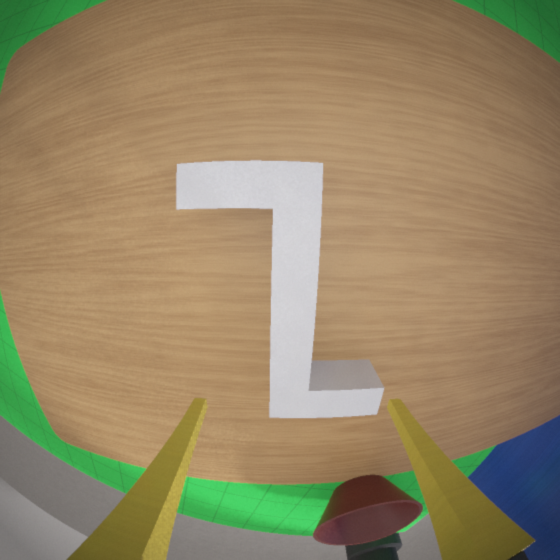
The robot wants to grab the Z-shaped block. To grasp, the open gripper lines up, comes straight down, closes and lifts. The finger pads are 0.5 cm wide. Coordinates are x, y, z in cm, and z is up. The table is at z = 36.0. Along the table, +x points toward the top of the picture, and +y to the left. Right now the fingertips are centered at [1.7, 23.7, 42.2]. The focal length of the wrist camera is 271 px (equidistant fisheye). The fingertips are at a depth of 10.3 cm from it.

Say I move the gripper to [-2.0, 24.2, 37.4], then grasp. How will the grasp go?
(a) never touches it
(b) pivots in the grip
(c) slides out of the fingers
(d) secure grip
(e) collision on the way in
e
